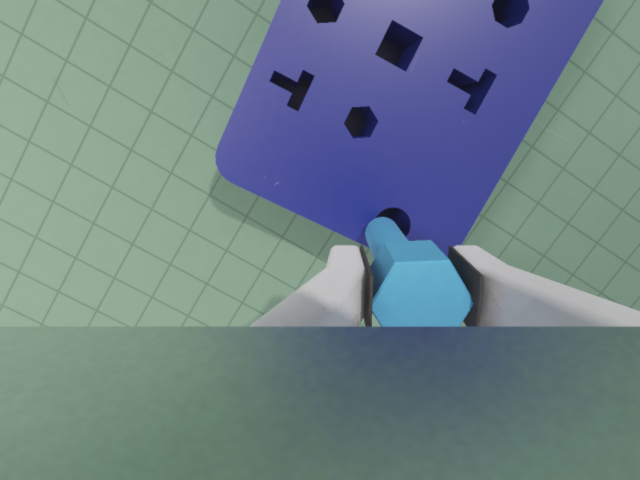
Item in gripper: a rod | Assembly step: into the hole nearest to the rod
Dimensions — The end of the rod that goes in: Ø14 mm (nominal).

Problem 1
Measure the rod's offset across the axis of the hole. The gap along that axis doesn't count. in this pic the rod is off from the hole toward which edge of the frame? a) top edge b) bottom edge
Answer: b
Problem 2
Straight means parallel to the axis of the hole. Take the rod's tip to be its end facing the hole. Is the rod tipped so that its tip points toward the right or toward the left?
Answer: Its tip points toward the right.
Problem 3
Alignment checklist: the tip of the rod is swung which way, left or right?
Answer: right
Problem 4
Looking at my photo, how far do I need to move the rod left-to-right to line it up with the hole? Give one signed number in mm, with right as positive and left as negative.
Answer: +5 mm
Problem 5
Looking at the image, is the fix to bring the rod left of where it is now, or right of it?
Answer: The fix is to bring it right.
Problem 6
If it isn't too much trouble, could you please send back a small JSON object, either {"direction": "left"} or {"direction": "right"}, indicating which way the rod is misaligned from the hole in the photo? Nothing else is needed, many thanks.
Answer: {"direction": "left"}
